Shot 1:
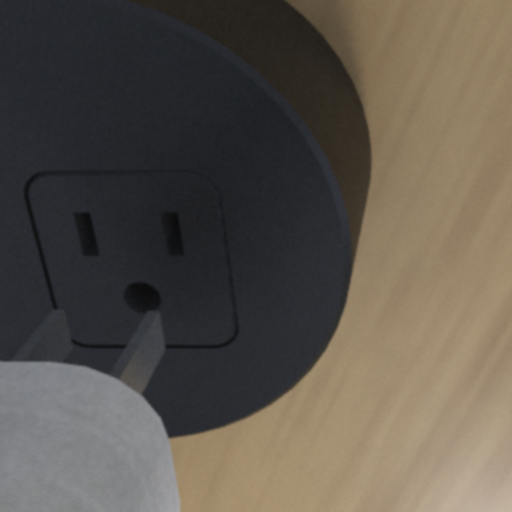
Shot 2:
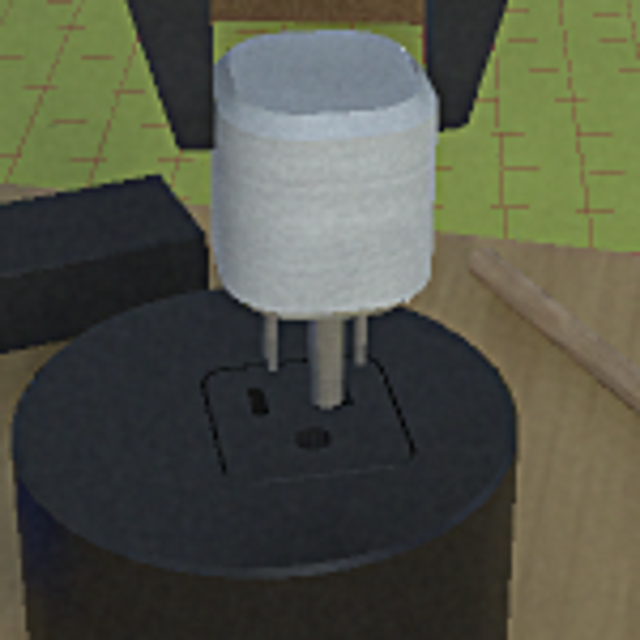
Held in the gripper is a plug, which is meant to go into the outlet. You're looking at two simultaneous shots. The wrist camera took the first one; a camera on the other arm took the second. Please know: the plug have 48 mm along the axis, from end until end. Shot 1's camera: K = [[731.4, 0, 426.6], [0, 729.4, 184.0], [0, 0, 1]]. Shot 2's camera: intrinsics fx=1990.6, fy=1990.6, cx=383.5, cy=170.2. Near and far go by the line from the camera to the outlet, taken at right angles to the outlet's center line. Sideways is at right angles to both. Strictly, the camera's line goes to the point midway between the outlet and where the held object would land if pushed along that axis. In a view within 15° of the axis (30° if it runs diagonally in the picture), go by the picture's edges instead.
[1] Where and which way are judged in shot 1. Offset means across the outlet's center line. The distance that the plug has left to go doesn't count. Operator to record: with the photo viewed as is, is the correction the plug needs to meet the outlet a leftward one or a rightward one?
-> Leftward

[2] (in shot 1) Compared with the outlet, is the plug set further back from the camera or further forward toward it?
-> Further back
